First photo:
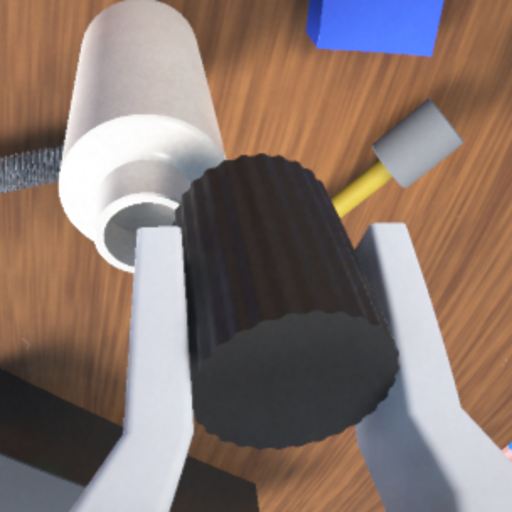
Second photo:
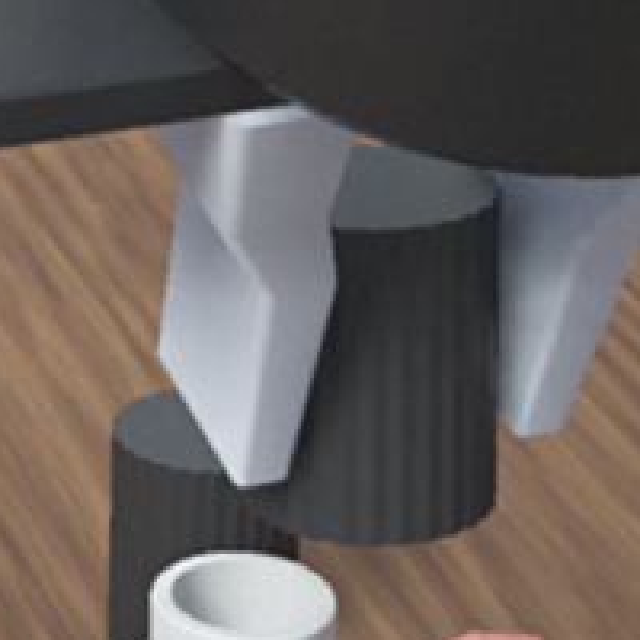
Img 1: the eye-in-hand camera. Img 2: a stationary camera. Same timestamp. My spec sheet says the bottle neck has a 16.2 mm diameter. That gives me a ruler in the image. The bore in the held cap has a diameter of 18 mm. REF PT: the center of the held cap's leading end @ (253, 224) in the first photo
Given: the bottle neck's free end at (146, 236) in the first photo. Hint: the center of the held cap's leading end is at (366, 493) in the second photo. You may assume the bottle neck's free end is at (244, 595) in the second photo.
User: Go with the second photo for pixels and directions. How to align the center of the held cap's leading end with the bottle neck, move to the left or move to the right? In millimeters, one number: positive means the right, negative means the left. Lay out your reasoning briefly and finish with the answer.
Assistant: Leading end at (366, 493), bottle neck at (244, 595)
Gap along the axis ≈ 4.6 mm
Pushed straight on, it lands at (364, 538)
Its miss has a component of 118.1 px to the right
Scale that way ≈ 11.29 px/mm
Offset = 118.1 / 11.29 = 10.5 mm
Answer: -10.5

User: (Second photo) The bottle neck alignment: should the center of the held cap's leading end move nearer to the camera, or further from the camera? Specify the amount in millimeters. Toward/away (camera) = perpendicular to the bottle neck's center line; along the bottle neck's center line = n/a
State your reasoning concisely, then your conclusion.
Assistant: The second photo: leading end at (366, 493), bottle neck at (244, 595)
The first photo: leading end at (253, 224), bottle neck at (146, 236)
Let g be the gap along the axis, d the offset away from the second photo's camera, and s the offset to the right in the second photo
s ≈ 10.5 mm
In the second photo it looks 9.9 mm out along the axis: 0.88 g + 0.48 d - 0.01 s = 9.9
In the first photo it looks -1.2 mm out along the axis: 0.65 g - 0.66 d + 0.38 s = -1.2
Solving: g = 4.6 mm, d = 12.4 mm
Answer: 12.4 mm nearer

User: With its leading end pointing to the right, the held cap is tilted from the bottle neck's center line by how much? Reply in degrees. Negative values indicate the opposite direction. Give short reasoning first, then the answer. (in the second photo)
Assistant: Leading end at (366, 493)
20 mm back along its center line: (366, 288)
If it were straight, that would be at (375, 294)
The difference has a component of 9.0 px to the left
At about 11.42 px/mm, that's 9.0 / 11.42 = 0.8 mm
Its rear end leans asin(0.8 / 20) = 2° that way, so its leading end points to the right
Answer: +2

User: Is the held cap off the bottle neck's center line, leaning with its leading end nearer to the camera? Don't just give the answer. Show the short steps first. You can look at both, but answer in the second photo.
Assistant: If it were straight, the held cap would be seen about 63° from end-on
It's seen about 66° from end-on
Its rear end leans 66 - 63 = 3° further from the camera, so its leading end points nearer to the camera
Answer: yes

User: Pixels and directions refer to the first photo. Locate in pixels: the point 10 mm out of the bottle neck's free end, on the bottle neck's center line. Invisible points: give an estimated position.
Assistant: (148, 283)

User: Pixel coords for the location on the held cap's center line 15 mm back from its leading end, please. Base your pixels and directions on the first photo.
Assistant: (272, 295)

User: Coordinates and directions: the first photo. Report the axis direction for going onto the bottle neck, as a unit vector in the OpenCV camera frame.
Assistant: [-0.05, -0.70, 0.72]

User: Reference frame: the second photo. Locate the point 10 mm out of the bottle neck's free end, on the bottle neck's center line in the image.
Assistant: (247, 495)

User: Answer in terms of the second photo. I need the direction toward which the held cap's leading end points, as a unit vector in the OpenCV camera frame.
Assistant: [0.06, 0.96, 0.27]

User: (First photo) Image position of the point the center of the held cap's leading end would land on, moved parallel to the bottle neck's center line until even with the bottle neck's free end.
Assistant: (248, 204)

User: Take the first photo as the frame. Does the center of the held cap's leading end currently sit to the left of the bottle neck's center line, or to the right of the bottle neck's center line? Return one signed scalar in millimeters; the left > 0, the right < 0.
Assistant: -15.8

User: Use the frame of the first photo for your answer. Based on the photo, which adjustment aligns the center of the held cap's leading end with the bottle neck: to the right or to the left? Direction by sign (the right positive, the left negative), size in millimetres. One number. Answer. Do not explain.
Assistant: -15.8
